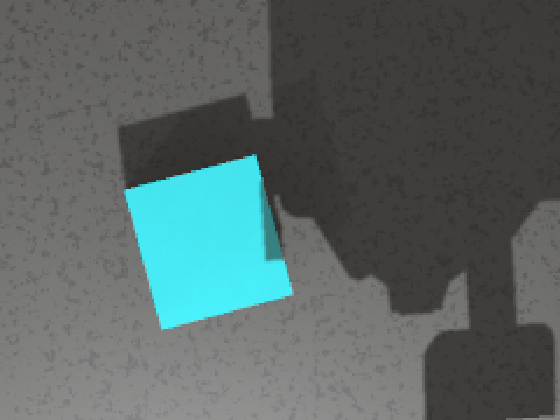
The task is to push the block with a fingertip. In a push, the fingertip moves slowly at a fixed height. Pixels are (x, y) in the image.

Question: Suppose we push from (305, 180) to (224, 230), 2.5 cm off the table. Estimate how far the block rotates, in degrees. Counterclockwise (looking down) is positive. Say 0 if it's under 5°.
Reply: 0
